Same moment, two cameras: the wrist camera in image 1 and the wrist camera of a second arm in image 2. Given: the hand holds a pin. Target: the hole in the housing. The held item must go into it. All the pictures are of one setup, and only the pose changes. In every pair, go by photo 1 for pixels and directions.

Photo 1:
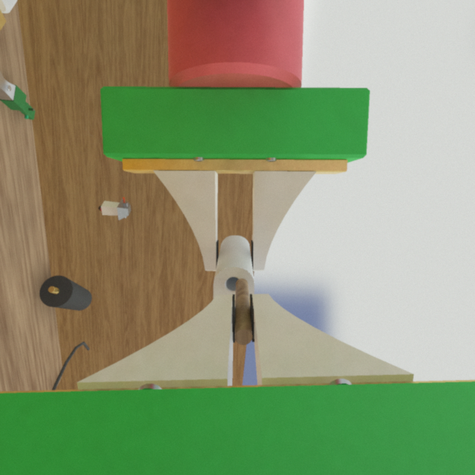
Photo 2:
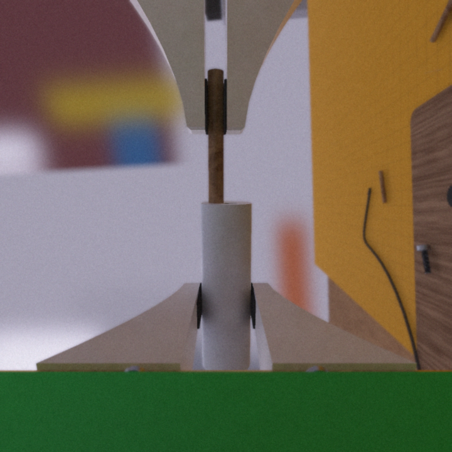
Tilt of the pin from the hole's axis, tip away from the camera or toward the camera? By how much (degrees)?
0°
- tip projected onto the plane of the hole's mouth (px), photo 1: (241, 284)

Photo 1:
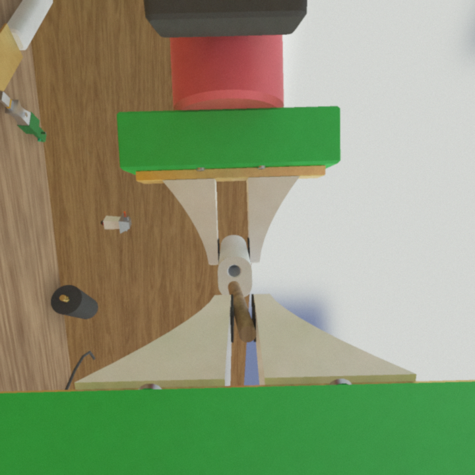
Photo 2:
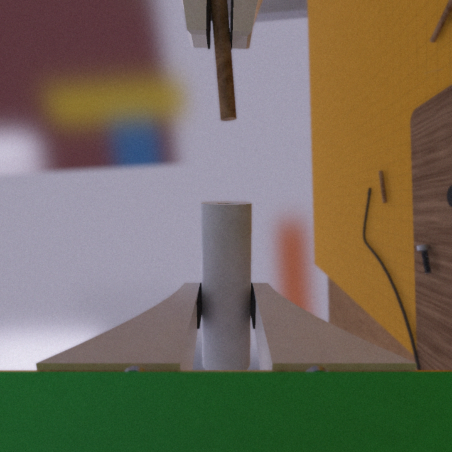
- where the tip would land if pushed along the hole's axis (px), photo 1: (233, 268)
